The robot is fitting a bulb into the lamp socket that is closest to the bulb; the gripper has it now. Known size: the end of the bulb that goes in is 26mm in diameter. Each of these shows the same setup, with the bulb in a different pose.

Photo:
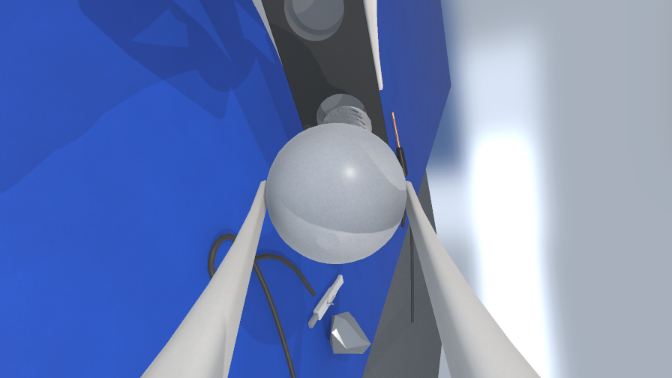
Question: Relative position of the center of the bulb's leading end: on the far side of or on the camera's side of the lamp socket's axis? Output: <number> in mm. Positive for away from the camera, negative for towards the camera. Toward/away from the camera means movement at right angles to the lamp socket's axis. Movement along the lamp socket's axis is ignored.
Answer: 0
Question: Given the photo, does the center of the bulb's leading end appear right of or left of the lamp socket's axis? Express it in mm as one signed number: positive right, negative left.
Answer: +3
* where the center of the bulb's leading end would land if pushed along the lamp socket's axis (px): [347, 118]
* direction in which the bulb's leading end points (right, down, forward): [0.10, -0.57, 0.82]

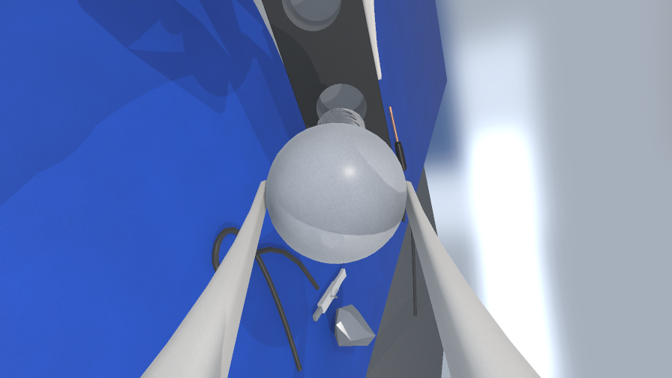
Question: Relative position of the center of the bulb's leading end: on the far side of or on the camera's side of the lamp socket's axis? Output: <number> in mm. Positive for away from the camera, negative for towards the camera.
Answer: +5
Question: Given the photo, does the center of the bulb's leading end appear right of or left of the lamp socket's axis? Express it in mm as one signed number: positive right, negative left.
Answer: 0
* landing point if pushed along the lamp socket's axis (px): [341, 117]
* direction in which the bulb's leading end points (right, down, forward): [0.04, -0.55, 0.83]

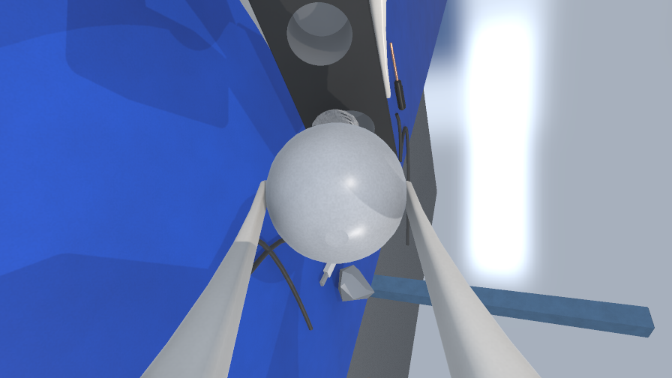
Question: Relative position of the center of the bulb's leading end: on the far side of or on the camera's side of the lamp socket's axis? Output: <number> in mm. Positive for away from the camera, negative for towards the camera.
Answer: -5
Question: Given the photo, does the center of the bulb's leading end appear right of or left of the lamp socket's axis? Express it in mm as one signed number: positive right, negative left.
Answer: -7
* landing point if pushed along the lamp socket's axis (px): [335, 124]
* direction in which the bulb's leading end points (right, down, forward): [-0.01, -0.54, 0.84]

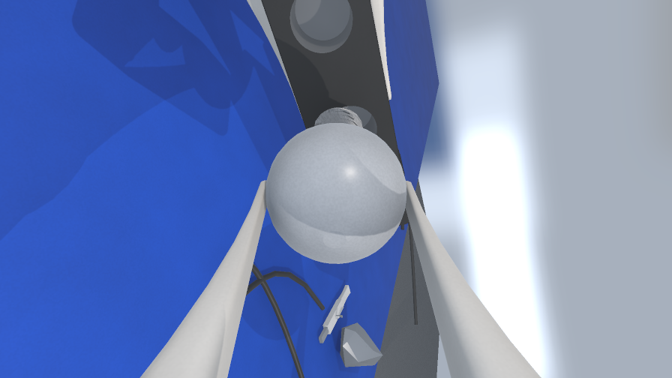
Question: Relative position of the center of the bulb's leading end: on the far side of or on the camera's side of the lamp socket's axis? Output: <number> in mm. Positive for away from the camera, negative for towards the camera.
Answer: -2
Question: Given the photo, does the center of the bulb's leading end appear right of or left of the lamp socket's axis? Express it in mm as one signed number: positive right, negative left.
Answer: -6
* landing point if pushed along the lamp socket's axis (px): [338, 127]
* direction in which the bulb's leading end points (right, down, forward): [0.02, -0.55, 0.83]

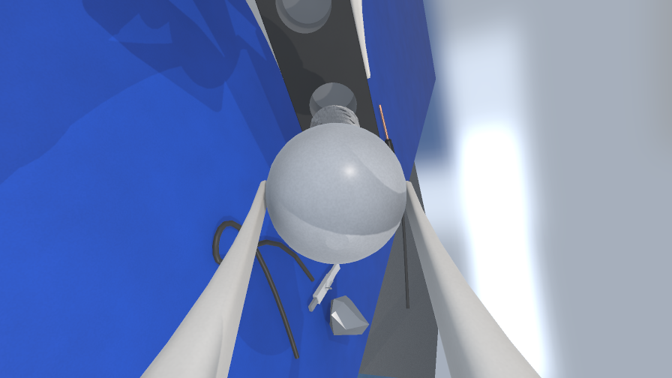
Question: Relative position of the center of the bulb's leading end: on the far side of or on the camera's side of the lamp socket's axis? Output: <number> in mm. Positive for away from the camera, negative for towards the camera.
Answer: 0
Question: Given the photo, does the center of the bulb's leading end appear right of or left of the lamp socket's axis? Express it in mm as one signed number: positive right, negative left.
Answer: +1
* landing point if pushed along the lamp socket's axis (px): [334, 106]
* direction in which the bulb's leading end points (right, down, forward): [-0.01, -0.58, 0.82]
